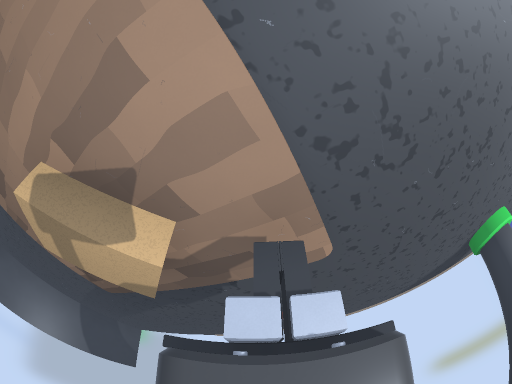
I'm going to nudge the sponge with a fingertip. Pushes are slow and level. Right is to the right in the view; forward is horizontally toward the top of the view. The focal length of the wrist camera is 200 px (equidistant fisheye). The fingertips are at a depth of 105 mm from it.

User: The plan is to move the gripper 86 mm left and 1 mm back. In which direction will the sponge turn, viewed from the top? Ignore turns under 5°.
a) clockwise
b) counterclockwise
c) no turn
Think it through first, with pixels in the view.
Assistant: The push goes from (277, 249) to (135, 244).
In the view, it goes mostly left.
The center of mass is at (93, 238).
The push's line passes through the center of mass.
Pushing left, through the center of mass, slides it with almost no turn.
Answer: c

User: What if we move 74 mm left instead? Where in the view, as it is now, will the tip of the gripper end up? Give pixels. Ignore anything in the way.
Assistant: (151, 245)

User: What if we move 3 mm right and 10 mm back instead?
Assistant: (281, 258)
